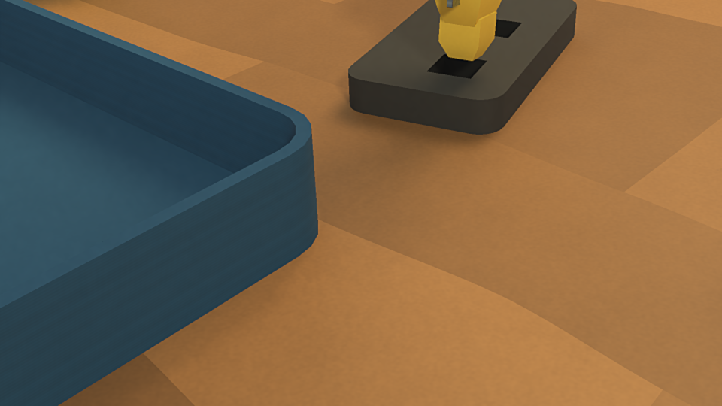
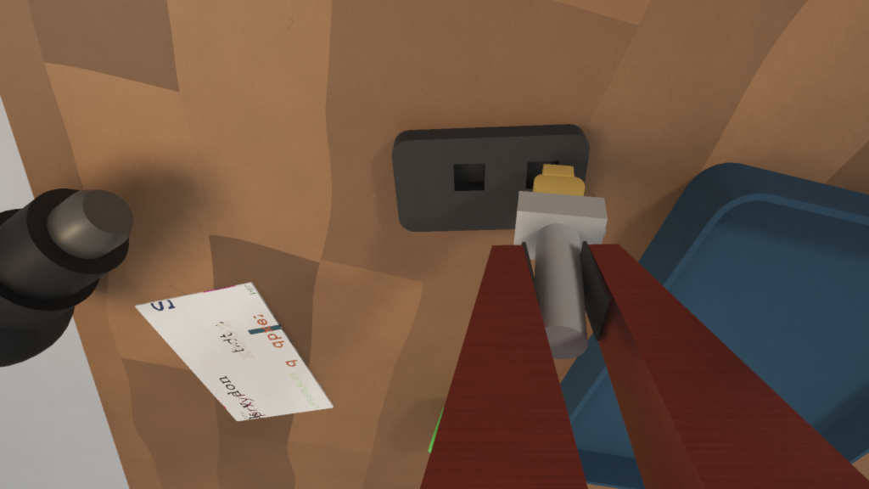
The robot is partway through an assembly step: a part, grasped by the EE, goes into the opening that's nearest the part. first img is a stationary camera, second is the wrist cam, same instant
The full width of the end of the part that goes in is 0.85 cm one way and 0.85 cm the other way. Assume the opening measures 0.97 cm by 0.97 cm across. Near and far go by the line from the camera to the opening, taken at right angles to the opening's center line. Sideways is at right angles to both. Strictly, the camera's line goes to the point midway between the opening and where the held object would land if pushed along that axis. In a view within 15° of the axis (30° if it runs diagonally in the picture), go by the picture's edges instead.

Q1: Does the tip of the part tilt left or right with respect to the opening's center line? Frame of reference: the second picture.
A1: right

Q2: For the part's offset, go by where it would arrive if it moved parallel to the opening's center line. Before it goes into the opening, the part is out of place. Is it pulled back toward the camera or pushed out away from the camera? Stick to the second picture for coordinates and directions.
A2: Pulled back
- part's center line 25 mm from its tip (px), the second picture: [557, 219]
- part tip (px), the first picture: [465, 56]
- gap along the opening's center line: 4.0 mm
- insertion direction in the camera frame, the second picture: [0.03, -0.61, 0.79]

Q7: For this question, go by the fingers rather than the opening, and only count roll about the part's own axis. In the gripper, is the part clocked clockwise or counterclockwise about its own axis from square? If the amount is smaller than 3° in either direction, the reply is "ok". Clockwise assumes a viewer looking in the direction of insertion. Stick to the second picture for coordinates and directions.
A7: ok
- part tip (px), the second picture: [556, 172]
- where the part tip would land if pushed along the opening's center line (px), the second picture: [554, 166]
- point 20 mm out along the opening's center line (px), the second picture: [553, 210]
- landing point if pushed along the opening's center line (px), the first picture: [465, 74]
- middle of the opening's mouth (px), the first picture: [457, 66]
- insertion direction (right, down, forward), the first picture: [0.04, 0.85, 0.53]
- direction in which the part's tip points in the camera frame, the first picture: [-0.03, 0.92, 0.40]
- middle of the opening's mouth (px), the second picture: [542, 175]

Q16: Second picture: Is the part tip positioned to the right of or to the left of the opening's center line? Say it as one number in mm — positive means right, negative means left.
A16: 4.2

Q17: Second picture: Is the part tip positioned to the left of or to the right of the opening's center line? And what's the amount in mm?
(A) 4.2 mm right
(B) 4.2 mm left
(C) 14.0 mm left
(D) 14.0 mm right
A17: A

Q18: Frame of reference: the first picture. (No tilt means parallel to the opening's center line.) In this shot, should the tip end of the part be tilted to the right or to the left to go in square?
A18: It should be tilted to the right.
